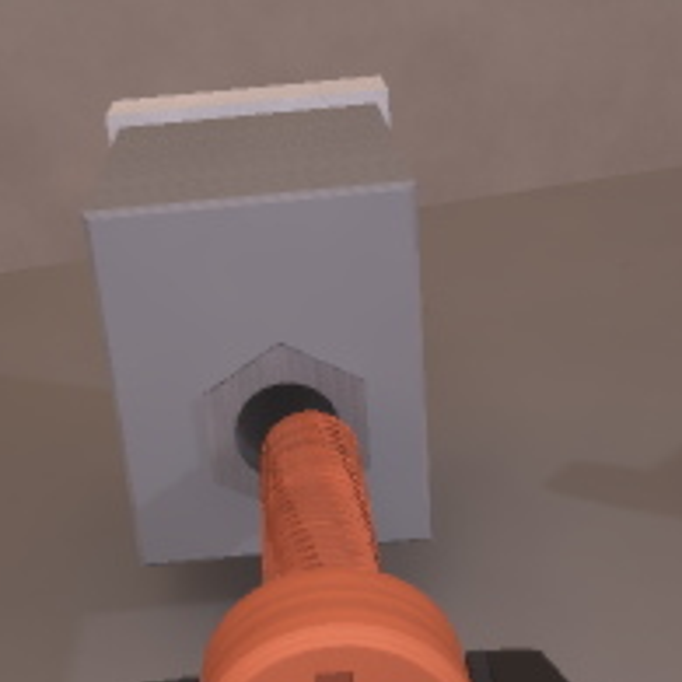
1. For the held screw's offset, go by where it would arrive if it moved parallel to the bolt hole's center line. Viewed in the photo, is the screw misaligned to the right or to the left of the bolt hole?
Right

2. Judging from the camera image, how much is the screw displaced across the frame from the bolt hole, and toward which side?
3.2 mm toward the right

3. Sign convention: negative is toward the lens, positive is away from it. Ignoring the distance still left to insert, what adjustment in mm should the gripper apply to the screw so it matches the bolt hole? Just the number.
-2.6
